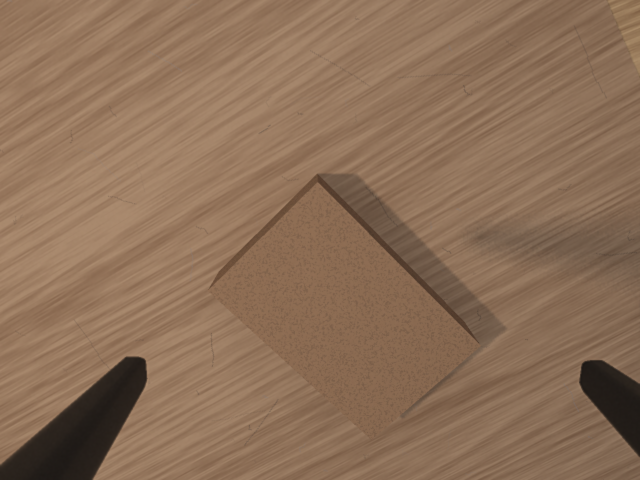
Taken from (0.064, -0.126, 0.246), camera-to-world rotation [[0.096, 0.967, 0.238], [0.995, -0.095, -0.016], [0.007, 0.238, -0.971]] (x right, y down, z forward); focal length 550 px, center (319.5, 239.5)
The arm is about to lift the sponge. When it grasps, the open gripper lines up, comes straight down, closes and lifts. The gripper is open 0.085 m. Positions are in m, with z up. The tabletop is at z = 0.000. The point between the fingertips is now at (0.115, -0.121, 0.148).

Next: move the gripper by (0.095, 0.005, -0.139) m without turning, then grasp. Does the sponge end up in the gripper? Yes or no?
No
